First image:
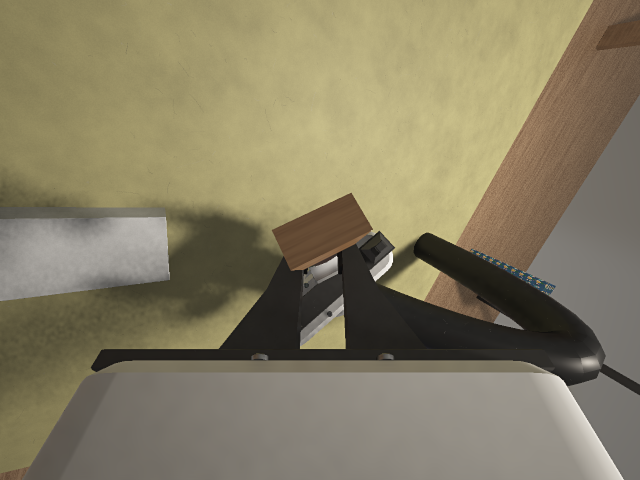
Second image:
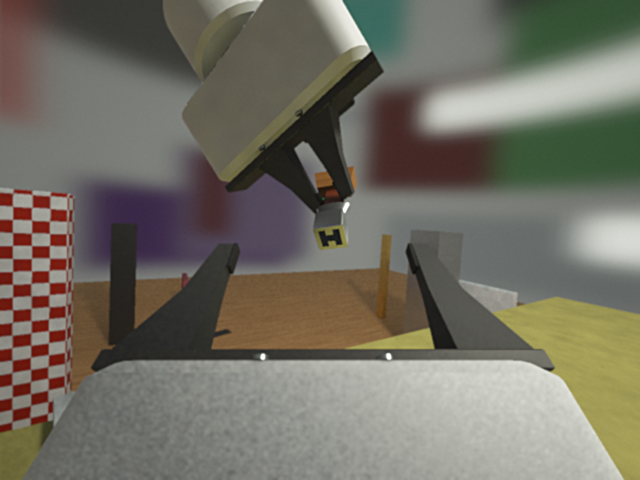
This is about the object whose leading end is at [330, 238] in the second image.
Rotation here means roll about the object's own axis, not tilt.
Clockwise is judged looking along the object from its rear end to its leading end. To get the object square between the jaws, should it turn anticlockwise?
no

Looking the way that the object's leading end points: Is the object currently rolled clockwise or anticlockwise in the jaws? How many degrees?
anticlockwise, 27 degrees
